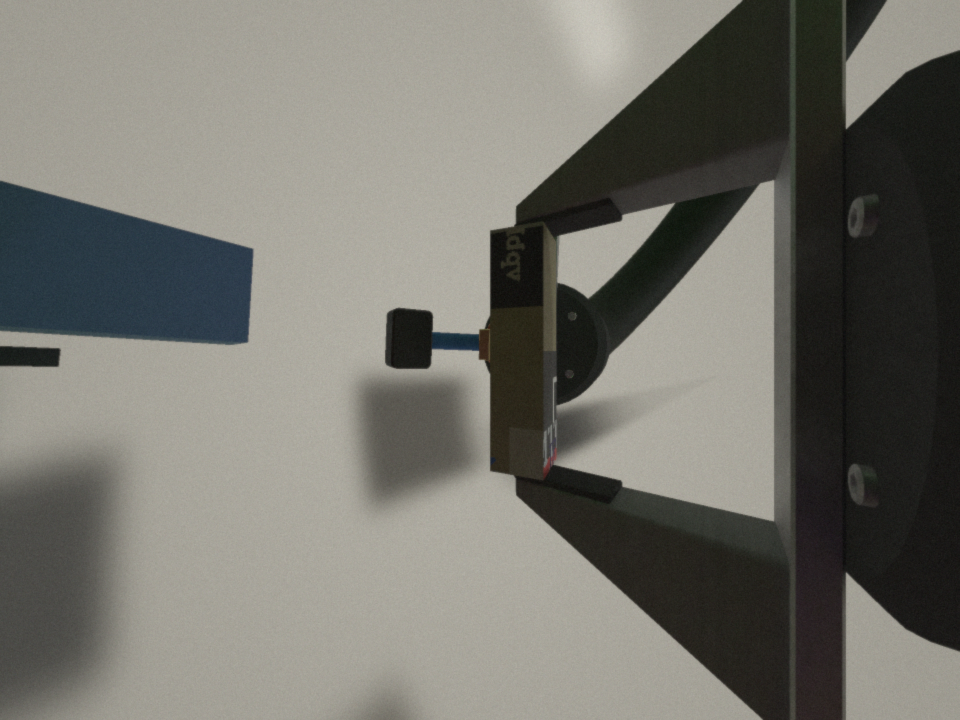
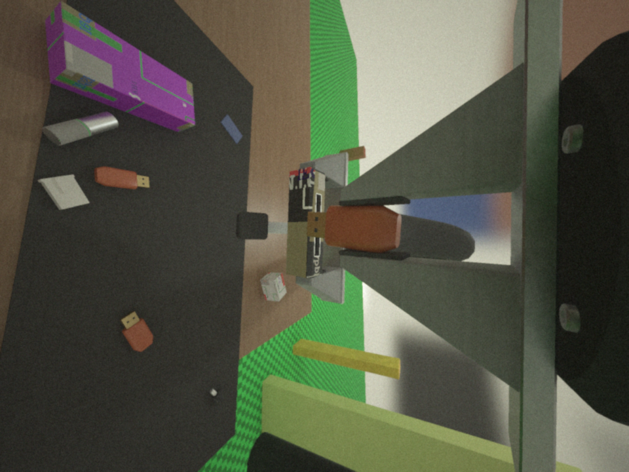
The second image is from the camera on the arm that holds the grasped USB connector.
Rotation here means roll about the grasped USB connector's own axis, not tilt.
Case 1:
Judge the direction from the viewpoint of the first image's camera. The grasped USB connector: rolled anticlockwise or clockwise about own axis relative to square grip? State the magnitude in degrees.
0 degrees
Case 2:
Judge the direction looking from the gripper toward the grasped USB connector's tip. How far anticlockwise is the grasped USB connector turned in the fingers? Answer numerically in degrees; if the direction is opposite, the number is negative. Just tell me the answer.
0
